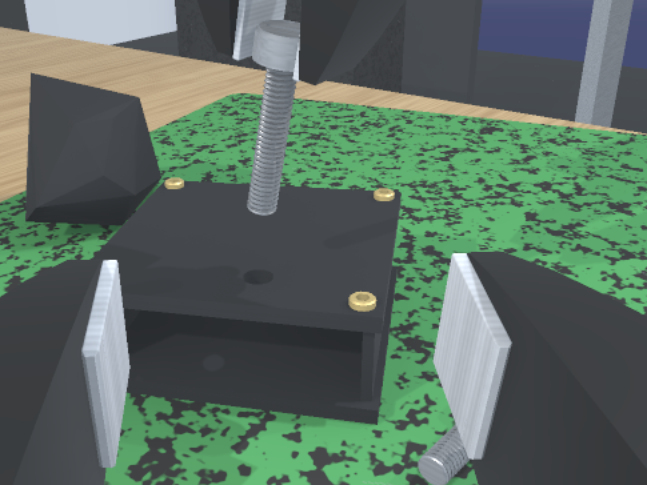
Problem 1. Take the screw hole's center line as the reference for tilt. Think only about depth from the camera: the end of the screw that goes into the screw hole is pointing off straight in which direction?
Away from the camera

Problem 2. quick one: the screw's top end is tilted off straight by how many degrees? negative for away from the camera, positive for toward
+7°

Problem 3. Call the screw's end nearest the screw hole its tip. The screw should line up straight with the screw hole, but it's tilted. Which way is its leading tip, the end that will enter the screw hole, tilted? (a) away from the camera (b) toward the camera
a

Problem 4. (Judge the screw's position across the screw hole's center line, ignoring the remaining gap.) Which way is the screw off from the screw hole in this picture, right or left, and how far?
Right, 1.5 mm

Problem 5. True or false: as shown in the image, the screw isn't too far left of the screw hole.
True

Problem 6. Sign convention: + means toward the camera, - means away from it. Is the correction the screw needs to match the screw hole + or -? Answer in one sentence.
The correction is +.

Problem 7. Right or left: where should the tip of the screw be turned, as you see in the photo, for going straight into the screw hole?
right

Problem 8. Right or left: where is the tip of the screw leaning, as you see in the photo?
left

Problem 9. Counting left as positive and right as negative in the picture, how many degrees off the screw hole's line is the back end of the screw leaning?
-9°
